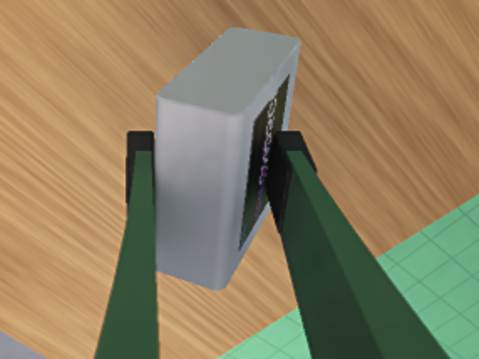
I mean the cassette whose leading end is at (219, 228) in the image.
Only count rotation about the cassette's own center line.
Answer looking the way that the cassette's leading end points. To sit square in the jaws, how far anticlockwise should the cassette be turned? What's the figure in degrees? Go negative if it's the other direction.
27
